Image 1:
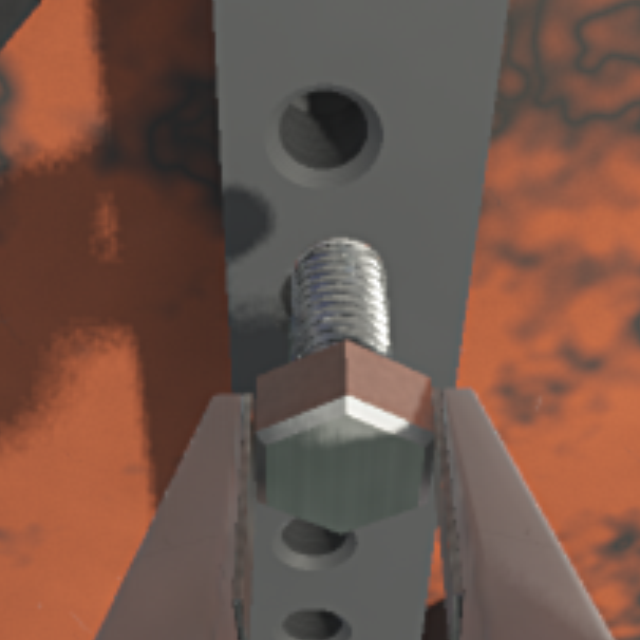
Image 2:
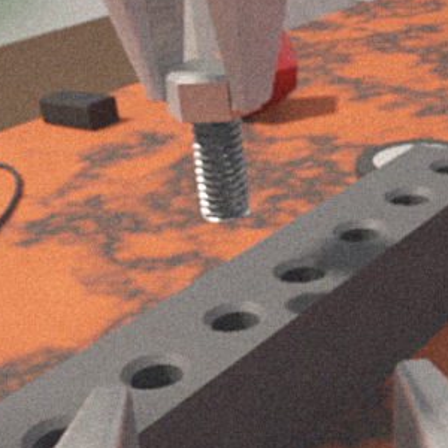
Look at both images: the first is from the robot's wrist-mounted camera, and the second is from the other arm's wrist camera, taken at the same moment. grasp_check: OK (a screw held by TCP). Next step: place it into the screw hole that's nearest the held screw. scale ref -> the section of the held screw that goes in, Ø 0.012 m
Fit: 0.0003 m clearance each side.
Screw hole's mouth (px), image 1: (323, 138)
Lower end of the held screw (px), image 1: (338, 273)
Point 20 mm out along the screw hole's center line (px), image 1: (327, 222)
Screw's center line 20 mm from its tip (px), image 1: (341, 382)
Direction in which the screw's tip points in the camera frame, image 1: [0.01, -0.71, 0.70]
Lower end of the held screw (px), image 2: (226, 214)
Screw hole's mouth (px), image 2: (234, 316)
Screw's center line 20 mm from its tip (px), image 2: (216, 131)
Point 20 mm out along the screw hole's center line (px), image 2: (223, 242)
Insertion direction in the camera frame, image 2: [0.08, 0.83, 0.54]
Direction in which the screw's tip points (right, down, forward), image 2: [0.07, 0.84, 0.54]
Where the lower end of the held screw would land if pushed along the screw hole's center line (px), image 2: (240, 308)
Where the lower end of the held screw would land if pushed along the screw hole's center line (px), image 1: (332, 162)
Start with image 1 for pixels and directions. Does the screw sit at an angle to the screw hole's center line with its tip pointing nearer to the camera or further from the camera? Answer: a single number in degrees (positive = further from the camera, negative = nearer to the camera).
-1
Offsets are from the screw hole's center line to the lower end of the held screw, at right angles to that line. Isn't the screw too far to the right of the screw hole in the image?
Yes
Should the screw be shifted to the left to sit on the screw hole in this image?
Yes
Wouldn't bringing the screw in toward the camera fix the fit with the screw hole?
Yes
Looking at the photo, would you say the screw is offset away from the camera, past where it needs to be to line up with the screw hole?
Yes
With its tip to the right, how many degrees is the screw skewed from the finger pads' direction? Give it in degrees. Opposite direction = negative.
0
